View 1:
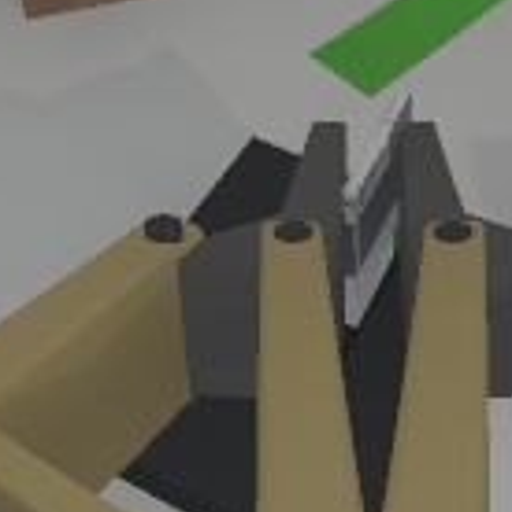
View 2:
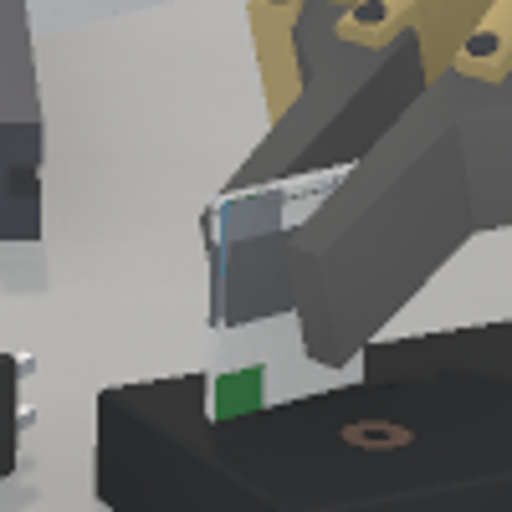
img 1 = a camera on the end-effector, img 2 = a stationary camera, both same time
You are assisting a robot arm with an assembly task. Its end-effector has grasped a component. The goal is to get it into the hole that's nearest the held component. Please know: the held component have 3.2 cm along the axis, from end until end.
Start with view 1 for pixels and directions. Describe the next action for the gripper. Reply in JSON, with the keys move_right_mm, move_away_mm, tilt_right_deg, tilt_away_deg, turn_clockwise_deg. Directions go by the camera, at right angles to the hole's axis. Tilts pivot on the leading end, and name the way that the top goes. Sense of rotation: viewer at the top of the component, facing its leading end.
{"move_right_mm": -1.0, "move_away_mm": -5.3, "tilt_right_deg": 5, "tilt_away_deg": -6, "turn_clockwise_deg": 3}

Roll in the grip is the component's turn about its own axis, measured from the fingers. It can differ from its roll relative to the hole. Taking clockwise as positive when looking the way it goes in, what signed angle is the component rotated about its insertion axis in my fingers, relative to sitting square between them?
21°
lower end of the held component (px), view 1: (378,273)
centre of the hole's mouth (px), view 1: (368,301)
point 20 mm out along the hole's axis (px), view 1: (377,236)
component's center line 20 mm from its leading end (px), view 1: (378,195)
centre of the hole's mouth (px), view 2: (315,398)
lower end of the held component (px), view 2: (284,399)
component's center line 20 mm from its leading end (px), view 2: (290,263)
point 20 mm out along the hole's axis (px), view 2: (321,257)
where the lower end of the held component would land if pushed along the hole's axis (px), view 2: (284,406)
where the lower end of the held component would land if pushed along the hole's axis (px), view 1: (377,277)
